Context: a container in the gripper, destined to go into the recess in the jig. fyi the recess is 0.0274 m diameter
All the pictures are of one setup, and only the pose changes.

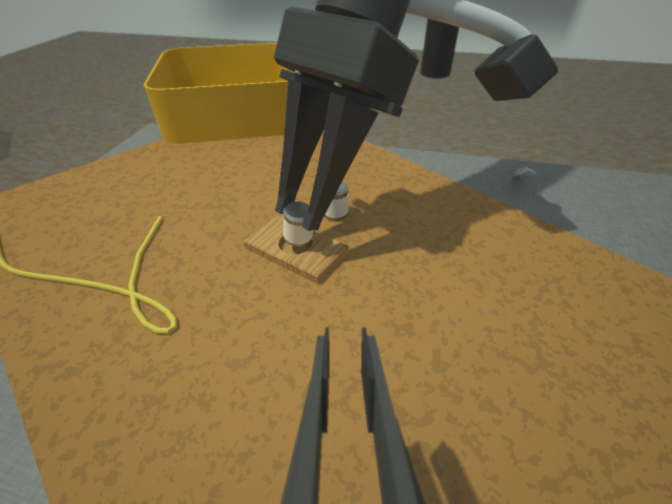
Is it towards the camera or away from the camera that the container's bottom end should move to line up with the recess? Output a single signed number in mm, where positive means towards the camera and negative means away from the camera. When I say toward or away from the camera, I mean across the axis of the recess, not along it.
+1.5

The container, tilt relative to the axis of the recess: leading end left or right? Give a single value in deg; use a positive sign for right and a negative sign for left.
-5

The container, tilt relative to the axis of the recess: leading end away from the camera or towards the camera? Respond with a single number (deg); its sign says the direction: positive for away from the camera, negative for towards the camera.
+6

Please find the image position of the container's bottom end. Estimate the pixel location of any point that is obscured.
x=298, y=238

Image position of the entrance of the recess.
x=295, y=242

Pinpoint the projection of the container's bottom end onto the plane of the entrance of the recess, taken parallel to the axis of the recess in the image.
x=298, y=241

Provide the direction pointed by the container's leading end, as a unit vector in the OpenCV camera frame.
[-0.09, 0.65, 0.75]

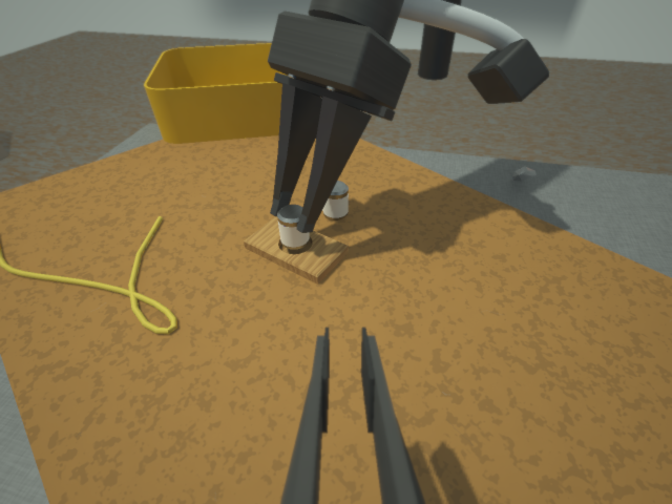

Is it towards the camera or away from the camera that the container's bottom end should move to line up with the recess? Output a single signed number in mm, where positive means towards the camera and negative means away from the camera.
0.0

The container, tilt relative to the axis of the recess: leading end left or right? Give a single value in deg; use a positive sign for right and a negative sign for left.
0

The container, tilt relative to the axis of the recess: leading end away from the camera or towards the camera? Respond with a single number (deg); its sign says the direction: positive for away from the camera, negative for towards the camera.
0

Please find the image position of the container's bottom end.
x=295, y=241

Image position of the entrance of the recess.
x=295, y=242

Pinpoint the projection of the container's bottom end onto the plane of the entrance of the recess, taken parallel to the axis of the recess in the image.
x=295, y=242

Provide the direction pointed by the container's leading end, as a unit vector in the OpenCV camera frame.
[0.00, 0.72, 0.69]

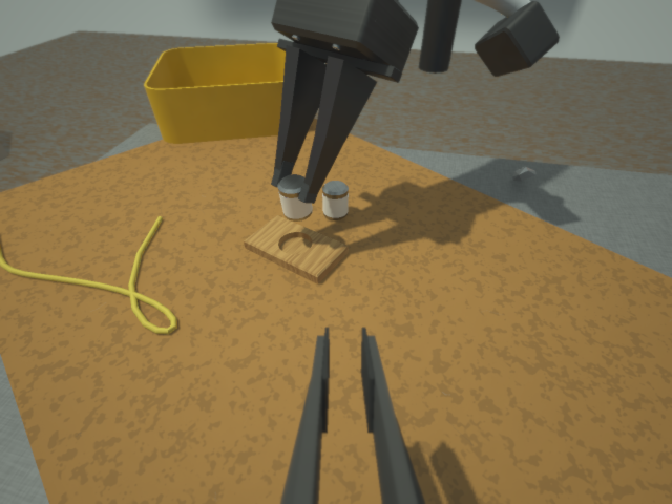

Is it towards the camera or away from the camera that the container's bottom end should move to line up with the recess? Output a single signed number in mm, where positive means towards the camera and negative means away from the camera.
+9.4

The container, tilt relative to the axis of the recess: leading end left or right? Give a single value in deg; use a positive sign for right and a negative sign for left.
+4

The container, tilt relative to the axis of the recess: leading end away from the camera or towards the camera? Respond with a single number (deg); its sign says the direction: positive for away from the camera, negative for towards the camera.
+4

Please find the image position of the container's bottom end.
x=298, y=213

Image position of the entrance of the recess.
x=295, y=242

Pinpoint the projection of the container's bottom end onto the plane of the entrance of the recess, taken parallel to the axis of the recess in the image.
x=300, y=234

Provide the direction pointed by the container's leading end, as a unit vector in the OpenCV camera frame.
[0.06, 0.67, 0.74]

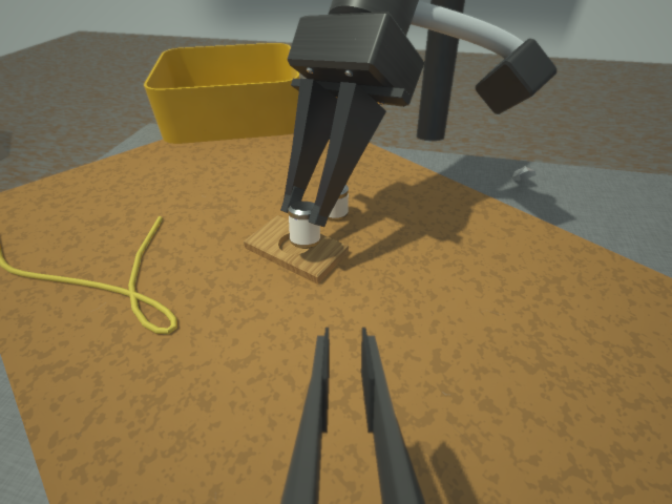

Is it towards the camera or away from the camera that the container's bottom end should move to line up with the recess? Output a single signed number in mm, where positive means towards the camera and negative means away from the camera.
-13.6

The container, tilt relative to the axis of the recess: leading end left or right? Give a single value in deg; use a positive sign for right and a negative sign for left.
-3

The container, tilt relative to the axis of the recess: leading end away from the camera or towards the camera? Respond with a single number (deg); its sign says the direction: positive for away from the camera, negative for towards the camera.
-13

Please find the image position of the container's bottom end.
x=305, y=242

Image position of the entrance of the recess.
x=295, y=242

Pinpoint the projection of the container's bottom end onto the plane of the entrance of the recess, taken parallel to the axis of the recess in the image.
x=306, y=253

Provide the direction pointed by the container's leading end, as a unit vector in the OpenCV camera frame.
[-0.01, 0.86, 0.51]

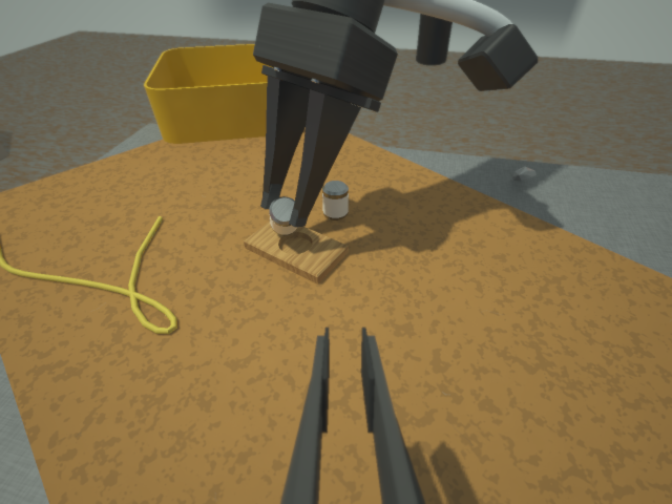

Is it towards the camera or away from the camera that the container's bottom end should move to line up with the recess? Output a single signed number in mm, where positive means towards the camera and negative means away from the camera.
+17.0

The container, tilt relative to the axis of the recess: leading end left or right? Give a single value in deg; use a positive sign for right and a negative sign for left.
-3

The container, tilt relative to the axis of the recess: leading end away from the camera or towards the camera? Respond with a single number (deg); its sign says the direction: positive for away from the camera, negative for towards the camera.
+33

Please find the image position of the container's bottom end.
x=284, y=223

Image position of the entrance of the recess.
x=295, y=242

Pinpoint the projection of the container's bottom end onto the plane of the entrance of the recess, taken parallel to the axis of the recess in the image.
x=285, y=230

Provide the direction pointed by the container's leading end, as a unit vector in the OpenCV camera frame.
[-0.14, 0.24, 0.96]

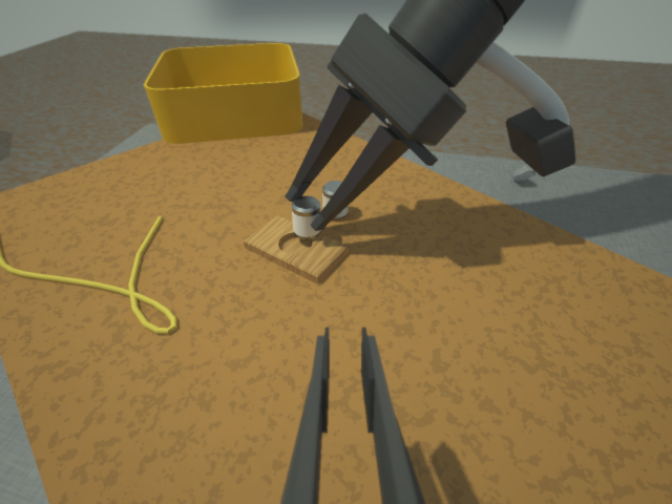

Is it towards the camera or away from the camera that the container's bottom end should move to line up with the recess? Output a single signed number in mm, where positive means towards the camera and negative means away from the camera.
+10.8

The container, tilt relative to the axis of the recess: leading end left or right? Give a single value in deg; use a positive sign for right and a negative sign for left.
-1

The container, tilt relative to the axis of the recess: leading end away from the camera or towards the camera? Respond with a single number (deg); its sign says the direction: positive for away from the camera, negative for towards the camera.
-1

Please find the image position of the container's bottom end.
x=307, y=232

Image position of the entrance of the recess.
x=295, y=242

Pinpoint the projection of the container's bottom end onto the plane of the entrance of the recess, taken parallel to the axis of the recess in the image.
x=307, y=233

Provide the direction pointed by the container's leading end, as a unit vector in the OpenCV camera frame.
[-0.02, 0.74, 0.67]
